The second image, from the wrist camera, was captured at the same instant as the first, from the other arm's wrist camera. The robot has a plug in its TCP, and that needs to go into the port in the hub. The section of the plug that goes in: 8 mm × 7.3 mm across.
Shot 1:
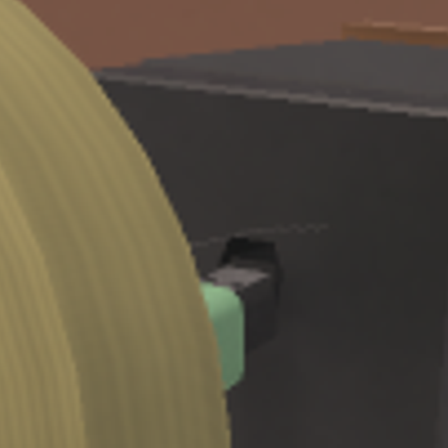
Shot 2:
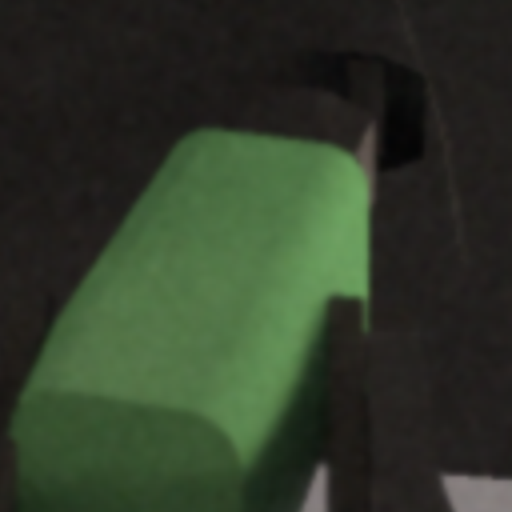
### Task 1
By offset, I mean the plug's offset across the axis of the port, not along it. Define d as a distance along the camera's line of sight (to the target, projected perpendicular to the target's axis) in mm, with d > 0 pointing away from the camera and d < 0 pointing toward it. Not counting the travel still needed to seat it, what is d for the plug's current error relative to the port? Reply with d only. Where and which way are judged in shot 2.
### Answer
1.7
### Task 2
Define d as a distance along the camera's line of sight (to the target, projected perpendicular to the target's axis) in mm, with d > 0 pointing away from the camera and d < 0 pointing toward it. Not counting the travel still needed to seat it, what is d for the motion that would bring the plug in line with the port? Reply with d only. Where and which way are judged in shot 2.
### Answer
-1.7
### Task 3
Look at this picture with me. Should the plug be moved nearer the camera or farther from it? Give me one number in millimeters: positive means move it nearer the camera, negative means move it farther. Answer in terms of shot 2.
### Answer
+1.7 mm
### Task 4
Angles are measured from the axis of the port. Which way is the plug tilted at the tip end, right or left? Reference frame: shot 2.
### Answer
Right
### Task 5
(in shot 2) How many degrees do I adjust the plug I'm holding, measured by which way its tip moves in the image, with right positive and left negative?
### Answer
-8°
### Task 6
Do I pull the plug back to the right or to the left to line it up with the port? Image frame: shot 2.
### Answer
right
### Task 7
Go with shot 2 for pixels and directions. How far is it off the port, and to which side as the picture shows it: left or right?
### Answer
2.7 mm to the left
